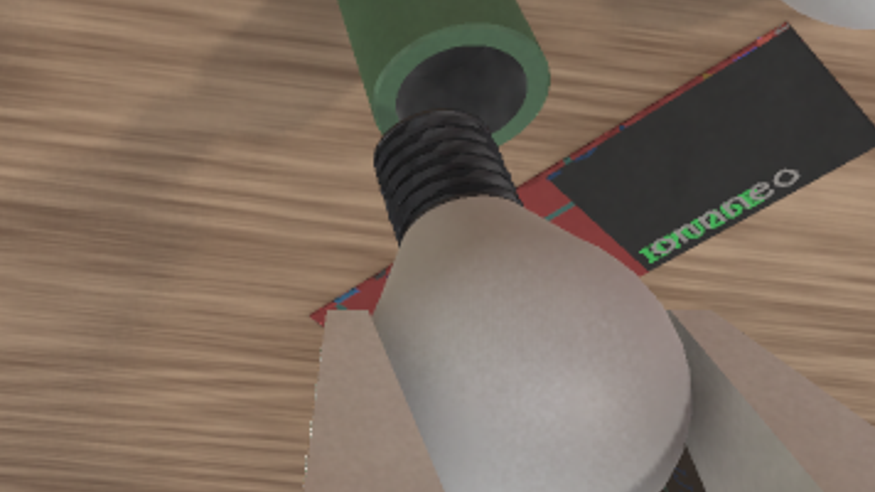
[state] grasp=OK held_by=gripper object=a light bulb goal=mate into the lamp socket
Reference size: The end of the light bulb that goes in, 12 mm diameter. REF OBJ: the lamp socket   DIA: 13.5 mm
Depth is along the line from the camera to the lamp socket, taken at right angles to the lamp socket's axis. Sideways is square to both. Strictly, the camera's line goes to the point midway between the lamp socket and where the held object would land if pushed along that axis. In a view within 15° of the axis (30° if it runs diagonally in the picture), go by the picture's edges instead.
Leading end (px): (430, 149)
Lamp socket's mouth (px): (461, 96)
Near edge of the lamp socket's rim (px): (444, 50)
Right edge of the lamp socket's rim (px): (525, 74)
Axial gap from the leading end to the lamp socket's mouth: 8.4 mm
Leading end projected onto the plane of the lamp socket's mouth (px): (411, 95)

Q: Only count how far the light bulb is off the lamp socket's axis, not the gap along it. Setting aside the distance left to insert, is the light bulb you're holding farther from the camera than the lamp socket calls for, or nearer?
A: Nearer

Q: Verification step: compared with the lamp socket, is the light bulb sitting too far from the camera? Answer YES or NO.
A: NO

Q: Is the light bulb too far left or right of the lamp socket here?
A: left

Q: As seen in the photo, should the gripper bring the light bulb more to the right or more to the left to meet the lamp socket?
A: It should bring it more to the right.

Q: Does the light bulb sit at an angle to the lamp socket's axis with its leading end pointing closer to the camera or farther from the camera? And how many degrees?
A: 3 degrees closer

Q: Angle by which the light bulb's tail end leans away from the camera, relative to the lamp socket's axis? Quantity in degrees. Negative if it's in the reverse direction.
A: 3
